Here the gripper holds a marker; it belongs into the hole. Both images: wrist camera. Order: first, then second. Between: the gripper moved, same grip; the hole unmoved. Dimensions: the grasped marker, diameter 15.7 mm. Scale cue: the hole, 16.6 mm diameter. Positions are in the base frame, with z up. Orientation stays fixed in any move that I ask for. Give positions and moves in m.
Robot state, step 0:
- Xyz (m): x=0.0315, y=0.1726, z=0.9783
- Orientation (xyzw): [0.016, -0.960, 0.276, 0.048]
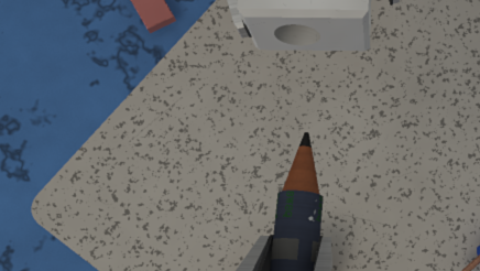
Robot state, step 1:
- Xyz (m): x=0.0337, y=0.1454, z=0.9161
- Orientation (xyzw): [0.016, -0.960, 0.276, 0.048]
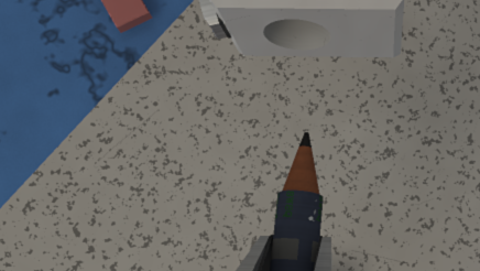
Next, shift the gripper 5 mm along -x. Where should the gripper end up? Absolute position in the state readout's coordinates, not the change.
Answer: x=0.0287, y=0.1454, z=0.9161
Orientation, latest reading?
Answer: [0.016, -0.960, 0.276, 0.048]
